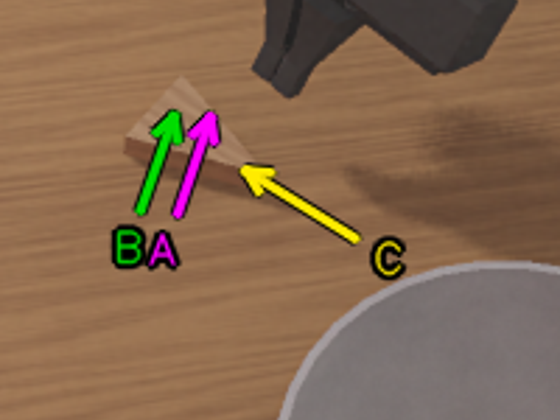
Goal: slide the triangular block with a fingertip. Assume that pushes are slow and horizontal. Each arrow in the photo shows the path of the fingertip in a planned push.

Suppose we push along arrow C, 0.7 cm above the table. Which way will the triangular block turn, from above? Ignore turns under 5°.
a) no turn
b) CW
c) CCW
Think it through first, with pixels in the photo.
The push goes from (355, 238) to (246, 170).
In the photo, it goes mostly left.
The center of mass is at (189, 136).
The push's line passes through the center of mass.
Pushing left, through the center of mass, slides it with almost no turn.
Answer: a
